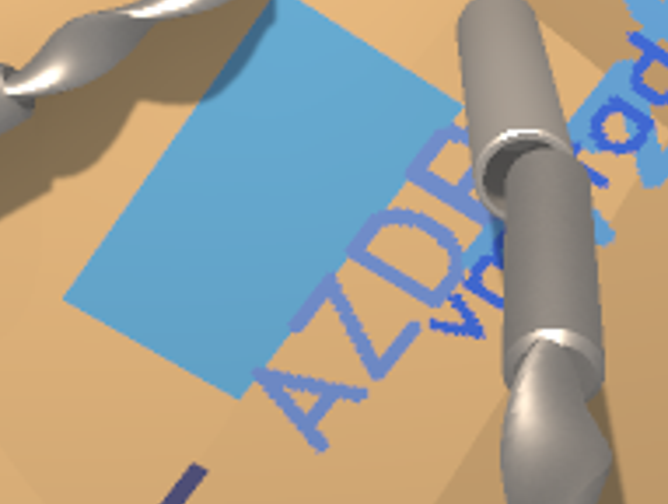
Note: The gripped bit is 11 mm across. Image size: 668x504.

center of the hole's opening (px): (526, 178)
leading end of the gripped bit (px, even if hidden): (547, 180)
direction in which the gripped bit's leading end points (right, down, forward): [0.08, -0.44, 0.90]
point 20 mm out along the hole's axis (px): (540, 249)
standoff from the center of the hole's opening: 9 mm
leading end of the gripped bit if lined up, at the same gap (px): (531, 207)
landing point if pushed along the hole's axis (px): (541, 152)

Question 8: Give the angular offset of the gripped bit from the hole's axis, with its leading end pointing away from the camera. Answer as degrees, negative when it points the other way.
-4.6

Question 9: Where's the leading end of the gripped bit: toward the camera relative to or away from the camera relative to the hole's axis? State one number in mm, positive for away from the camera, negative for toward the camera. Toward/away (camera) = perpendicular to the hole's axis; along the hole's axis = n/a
-3

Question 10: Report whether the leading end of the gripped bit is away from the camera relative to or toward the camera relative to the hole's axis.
toward
